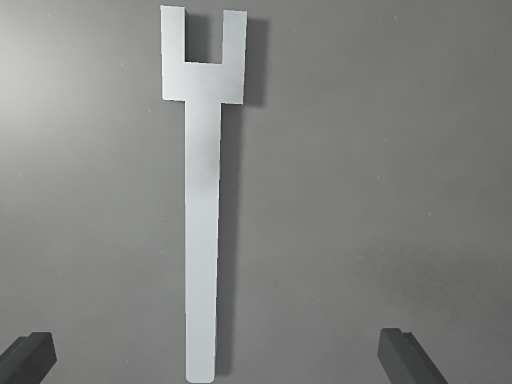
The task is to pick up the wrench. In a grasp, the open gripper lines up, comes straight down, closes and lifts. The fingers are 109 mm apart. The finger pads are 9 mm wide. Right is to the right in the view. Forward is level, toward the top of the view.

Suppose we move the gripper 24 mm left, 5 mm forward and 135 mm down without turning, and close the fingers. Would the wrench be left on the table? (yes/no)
no

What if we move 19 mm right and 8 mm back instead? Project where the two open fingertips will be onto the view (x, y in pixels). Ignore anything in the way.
[115, 364] and [429, 359]

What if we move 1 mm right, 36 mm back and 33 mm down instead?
[114, 357] and [345, 354]

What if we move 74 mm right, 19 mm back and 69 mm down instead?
[264, 280] and [451, 278]
